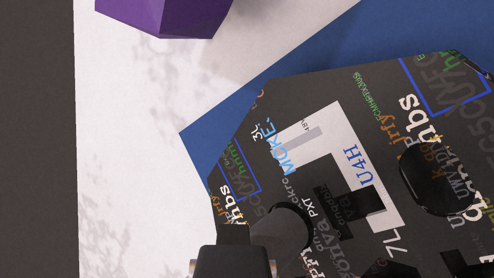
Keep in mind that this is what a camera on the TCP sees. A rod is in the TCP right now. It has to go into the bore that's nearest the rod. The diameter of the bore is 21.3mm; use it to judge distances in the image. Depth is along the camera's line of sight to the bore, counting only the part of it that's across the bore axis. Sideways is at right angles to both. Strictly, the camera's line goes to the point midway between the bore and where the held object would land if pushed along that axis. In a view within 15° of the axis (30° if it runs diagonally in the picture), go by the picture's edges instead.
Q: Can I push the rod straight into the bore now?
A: Yes. It's lined up and straight, so guide it straight in.
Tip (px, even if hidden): (288, 228)
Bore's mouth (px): (289, 226)
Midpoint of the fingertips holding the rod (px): (232, 270)
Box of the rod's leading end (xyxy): [271, 209, 306, 247]
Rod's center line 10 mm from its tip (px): (276, 239)
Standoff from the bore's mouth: 1 mm
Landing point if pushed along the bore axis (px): (289, 227)
